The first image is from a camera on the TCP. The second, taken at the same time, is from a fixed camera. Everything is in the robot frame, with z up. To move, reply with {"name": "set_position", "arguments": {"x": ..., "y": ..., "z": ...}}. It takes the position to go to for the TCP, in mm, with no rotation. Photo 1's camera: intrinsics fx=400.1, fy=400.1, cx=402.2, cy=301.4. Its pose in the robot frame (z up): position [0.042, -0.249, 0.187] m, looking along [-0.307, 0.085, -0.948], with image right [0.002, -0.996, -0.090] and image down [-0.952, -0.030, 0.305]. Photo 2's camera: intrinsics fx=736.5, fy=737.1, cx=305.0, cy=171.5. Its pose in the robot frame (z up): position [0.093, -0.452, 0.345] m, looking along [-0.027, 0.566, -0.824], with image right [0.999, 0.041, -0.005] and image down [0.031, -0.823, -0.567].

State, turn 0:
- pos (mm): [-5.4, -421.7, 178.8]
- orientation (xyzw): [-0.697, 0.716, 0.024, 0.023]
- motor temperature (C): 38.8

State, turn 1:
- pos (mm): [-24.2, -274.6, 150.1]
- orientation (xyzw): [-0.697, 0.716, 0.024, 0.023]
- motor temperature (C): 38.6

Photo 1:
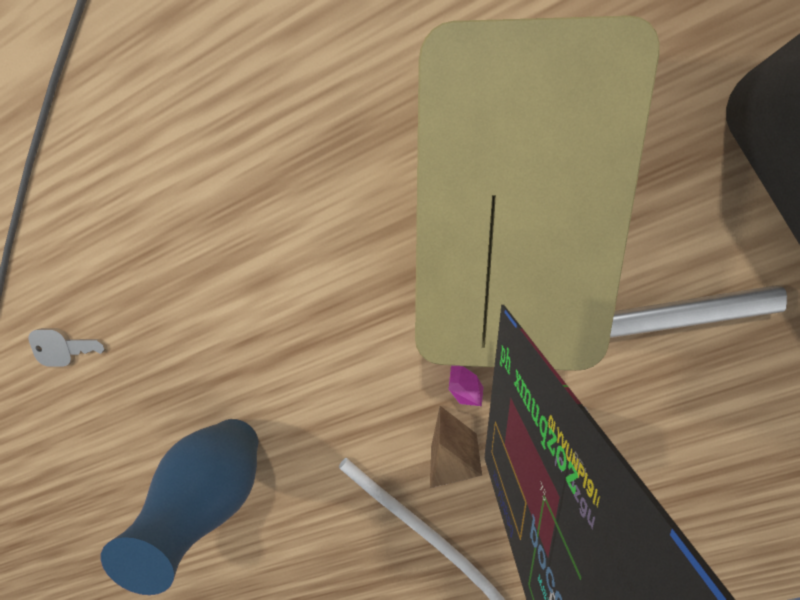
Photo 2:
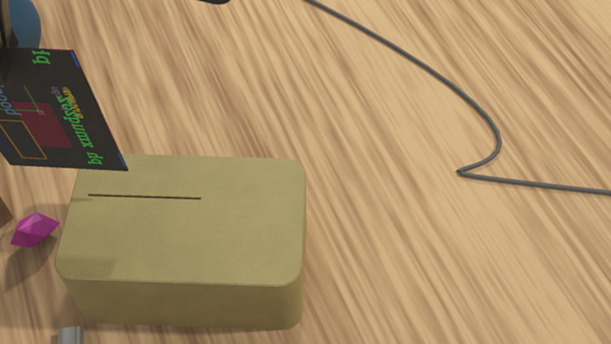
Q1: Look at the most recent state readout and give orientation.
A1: [-0.697, 0.716, 0.024, 0.023]

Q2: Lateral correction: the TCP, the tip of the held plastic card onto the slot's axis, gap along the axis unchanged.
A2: {"name": "set_position", "arguments": {"x": 5.2, "y": -273.7, "z": 150.1}}
